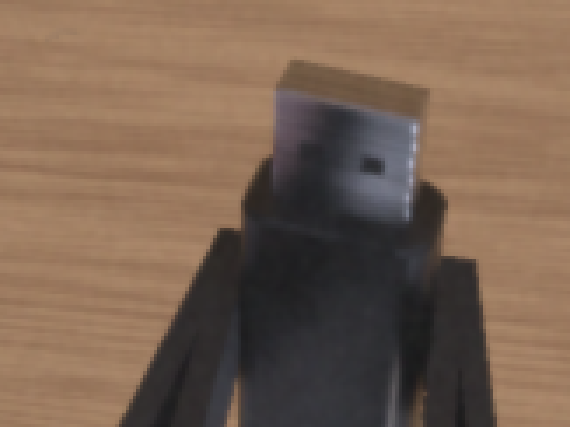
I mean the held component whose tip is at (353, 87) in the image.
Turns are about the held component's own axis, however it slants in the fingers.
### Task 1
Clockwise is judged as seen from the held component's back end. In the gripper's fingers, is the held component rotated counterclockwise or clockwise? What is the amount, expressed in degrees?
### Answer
9 deg counterclockwise

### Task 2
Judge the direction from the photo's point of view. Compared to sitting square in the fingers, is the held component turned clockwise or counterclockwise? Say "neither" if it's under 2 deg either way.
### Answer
Clockwise
